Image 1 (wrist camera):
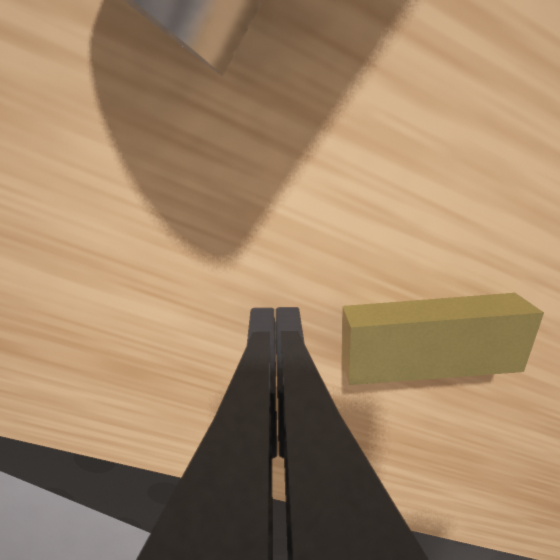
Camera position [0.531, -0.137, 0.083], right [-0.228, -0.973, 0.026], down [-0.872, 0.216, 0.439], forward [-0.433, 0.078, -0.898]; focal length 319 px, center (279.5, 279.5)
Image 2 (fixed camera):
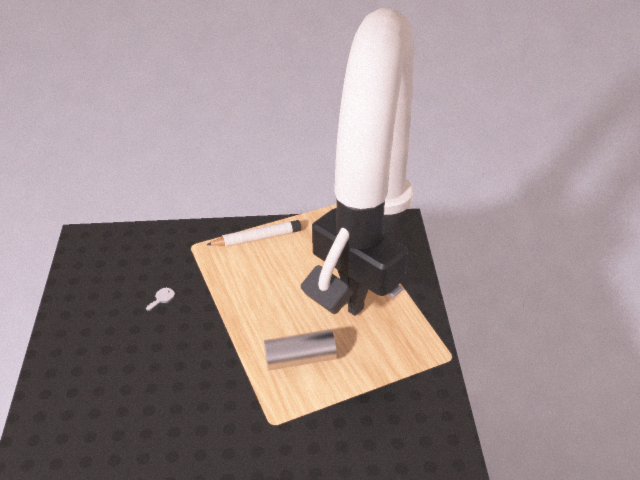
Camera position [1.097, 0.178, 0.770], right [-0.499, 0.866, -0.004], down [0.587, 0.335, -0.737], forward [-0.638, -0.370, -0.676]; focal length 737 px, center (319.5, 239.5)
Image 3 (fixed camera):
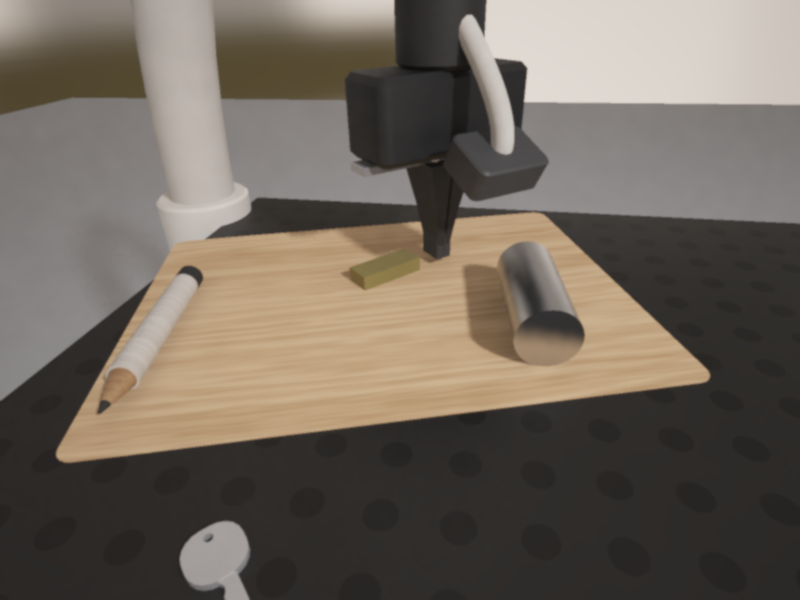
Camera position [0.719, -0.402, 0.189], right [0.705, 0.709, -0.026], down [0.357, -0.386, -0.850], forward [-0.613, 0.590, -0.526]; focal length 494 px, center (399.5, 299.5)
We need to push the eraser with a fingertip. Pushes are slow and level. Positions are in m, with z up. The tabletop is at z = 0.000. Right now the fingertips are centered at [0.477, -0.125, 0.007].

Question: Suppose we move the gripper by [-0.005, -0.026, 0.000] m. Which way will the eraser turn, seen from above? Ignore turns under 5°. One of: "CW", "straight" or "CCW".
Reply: straight

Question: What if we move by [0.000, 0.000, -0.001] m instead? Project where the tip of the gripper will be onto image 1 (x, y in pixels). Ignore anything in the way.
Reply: [275, 333]
